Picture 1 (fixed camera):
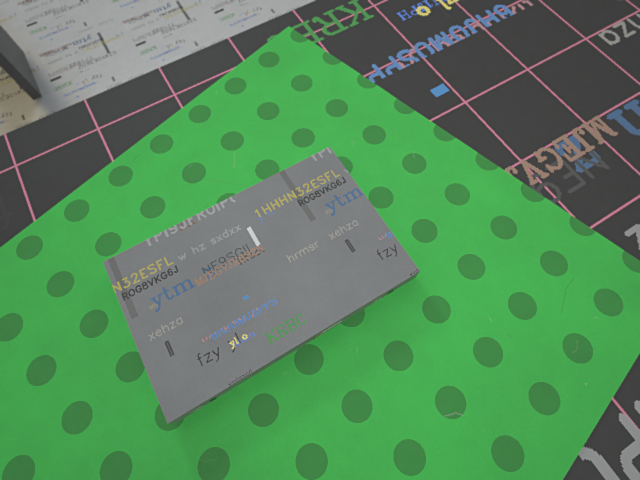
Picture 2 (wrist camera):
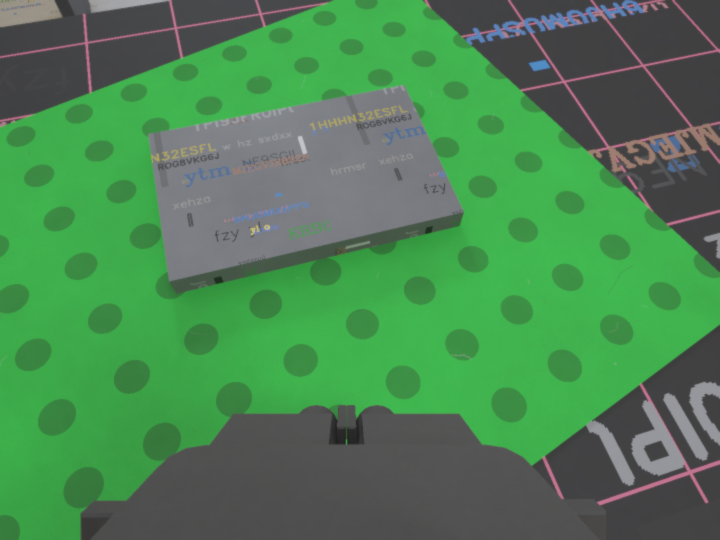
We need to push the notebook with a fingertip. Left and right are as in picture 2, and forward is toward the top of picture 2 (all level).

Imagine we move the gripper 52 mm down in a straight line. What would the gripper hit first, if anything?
Nothing
